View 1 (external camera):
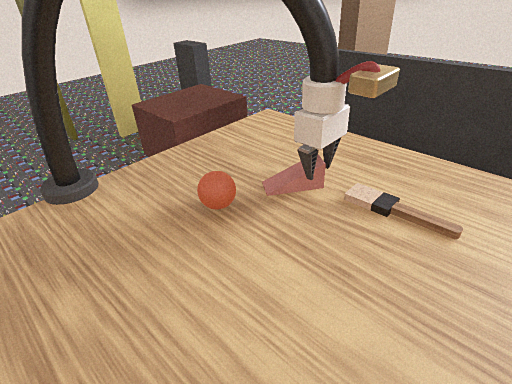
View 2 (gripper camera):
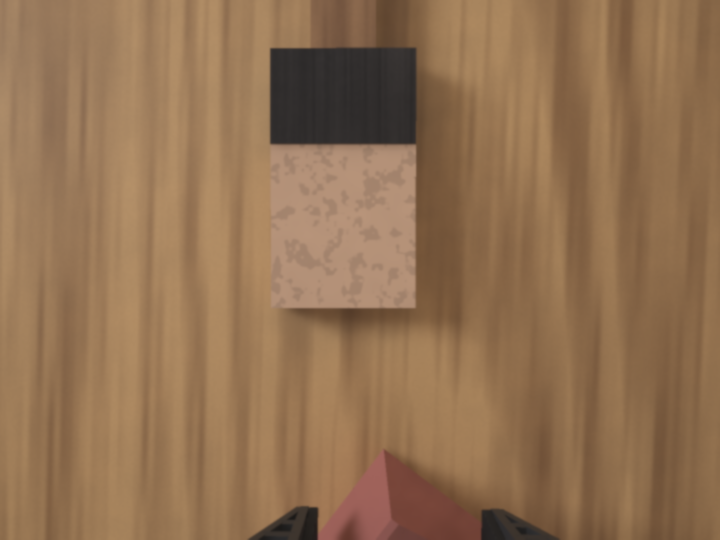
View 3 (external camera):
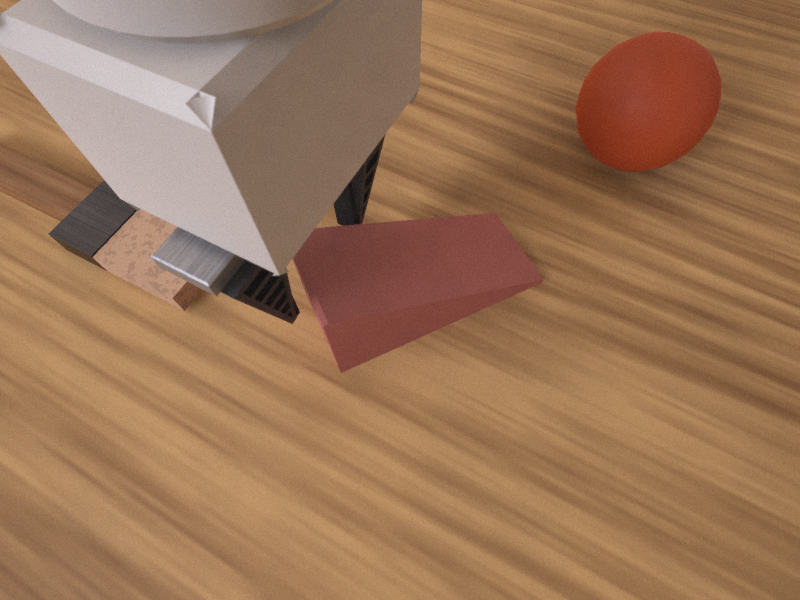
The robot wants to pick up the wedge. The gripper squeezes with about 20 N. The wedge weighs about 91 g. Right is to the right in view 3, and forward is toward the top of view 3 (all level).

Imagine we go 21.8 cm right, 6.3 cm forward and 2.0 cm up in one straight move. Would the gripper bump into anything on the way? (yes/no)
yes
